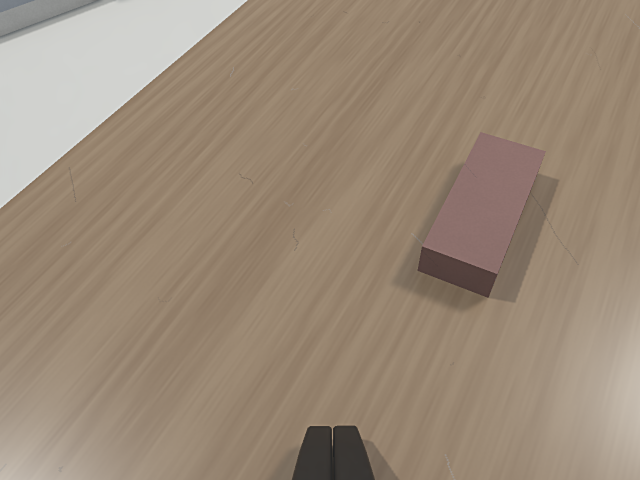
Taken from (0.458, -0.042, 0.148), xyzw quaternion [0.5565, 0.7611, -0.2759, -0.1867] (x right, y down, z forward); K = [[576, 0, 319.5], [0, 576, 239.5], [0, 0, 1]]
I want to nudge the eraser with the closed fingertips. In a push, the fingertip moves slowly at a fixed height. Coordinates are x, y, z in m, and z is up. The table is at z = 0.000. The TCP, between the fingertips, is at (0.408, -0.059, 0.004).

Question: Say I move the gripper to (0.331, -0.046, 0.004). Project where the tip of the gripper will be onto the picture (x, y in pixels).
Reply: (439, 224)

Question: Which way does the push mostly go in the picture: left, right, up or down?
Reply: up

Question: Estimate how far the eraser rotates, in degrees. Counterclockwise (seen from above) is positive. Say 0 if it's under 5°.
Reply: -9
